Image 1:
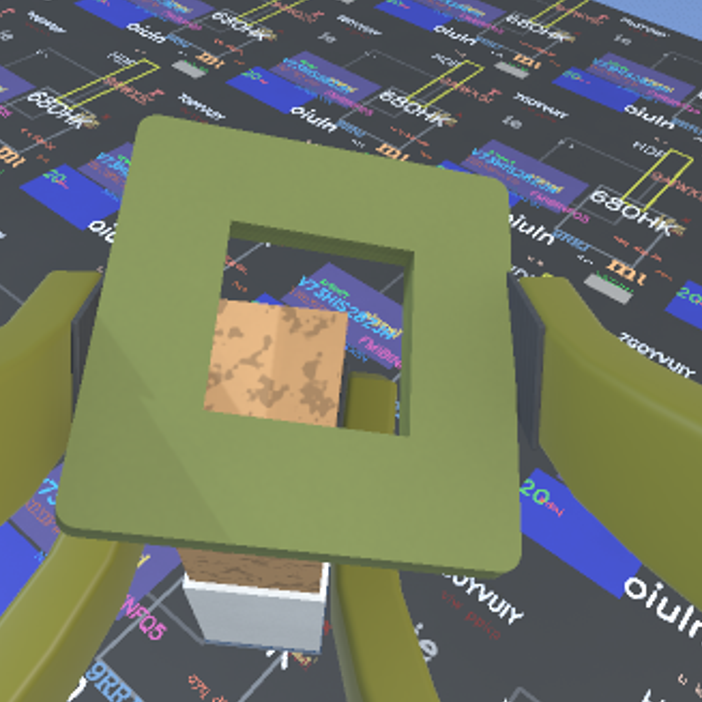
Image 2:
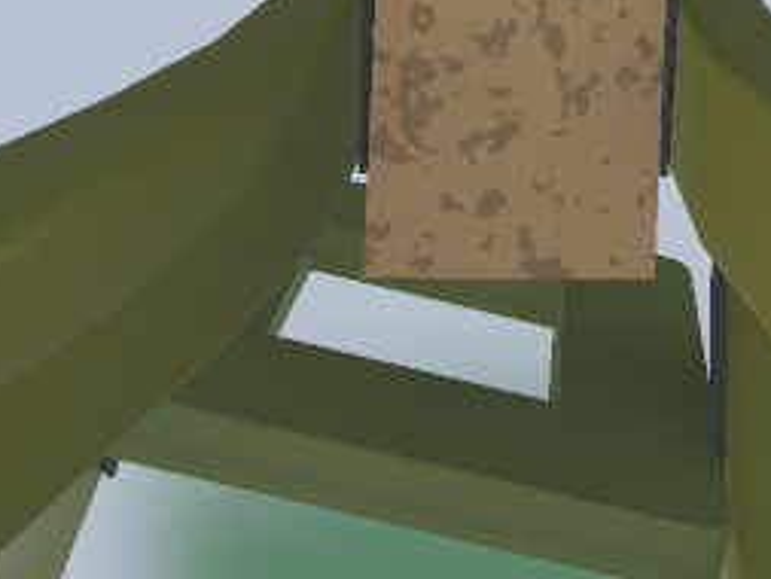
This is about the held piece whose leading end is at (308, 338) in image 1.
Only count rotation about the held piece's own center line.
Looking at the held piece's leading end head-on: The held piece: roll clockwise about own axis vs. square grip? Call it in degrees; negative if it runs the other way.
-3
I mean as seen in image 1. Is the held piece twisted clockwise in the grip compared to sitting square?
yes
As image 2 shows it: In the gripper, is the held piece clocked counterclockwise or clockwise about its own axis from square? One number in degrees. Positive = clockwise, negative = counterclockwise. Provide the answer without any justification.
-3
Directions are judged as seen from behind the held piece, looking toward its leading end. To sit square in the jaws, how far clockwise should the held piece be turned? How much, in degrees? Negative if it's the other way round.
-3
